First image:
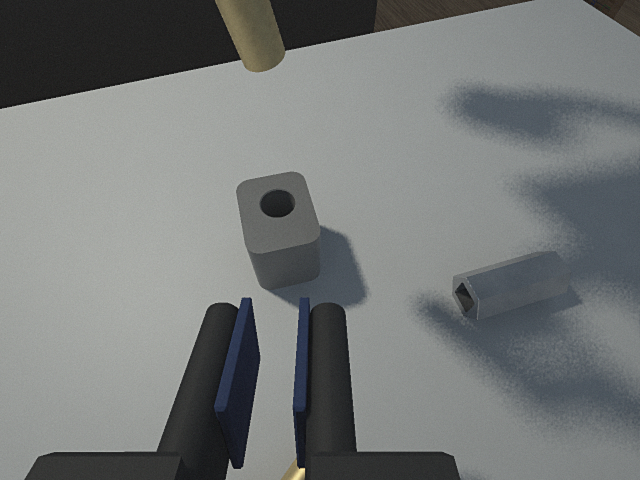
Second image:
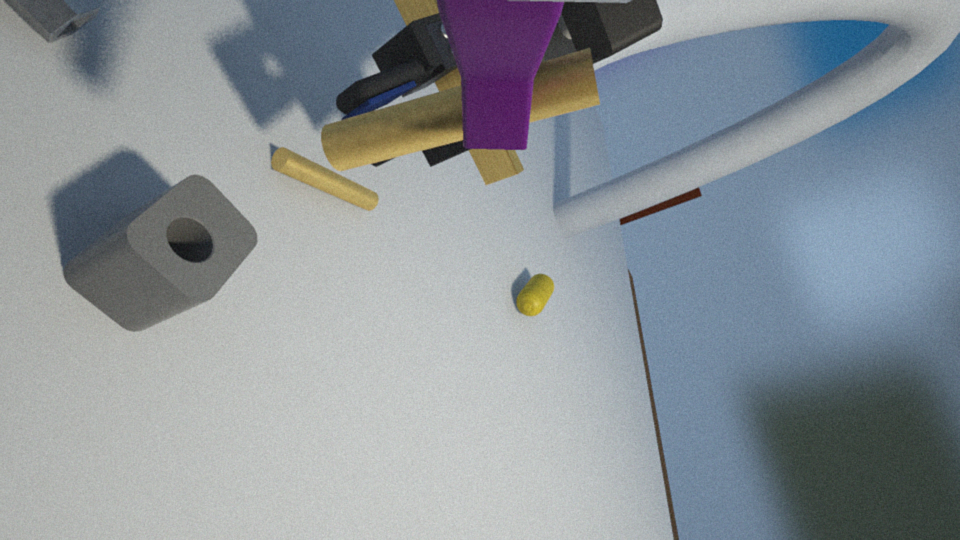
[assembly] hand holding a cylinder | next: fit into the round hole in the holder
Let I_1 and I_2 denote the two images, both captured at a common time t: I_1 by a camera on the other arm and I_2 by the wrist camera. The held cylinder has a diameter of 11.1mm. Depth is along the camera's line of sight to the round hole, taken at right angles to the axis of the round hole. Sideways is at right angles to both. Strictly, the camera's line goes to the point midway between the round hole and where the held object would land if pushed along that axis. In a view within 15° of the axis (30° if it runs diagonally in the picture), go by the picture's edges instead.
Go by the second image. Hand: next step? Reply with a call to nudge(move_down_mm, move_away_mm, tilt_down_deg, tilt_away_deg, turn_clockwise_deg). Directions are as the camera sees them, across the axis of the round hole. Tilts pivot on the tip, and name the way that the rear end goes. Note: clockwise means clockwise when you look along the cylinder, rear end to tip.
nudge(2.5, 0.7, -12, -4, 0)

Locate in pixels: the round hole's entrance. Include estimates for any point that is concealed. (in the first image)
(277, 202)

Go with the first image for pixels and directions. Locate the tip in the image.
(264, 57)

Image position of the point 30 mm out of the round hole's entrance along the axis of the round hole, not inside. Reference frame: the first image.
(268, 144)

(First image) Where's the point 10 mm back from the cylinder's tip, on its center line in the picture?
(249, 17)

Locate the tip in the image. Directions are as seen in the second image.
(334, 147)

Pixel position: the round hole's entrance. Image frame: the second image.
(191, 239)

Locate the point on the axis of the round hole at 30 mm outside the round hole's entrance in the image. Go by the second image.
(261, 200)

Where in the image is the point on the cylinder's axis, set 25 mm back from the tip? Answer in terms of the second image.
(432, 121)

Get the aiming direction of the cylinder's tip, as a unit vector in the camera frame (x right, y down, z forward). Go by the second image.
[-0.95, 0.17, 0.28]

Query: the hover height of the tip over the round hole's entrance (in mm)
58.5

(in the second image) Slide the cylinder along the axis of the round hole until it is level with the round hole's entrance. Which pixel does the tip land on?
(184, 232)

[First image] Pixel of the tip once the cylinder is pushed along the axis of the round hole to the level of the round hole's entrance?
(284, 201)

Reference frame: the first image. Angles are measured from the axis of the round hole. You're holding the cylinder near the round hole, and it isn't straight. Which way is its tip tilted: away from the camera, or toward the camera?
away

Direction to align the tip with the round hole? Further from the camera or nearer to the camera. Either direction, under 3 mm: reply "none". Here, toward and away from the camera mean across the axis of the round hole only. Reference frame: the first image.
none
